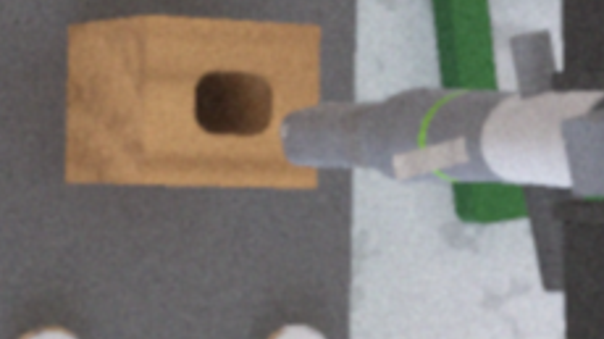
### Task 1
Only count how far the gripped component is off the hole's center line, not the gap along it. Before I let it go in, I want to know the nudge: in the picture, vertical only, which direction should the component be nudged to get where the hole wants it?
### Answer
Up
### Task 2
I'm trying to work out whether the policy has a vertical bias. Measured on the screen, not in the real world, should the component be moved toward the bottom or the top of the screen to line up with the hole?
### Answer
Top
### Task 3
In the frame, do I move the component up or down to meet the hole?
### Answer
up
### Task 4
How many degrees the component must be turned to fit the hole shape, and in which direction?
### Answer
15° clockwise
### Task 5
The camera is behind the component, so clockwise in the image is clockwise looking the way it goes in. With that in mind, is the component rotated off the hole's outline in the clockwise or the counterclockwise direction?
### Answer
It's rotated off in the counterclockwise direction.
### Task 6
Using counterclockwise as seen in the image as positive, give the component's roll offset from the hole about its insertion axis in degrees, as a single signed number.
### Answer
15
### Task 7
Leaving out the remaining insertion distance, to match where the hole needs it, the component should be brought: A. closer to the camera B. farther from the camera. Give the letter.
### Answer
A
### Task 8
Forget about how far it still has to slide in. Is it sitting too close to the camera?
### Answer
No
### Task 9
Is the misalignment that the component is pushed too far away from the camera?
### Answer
Yes
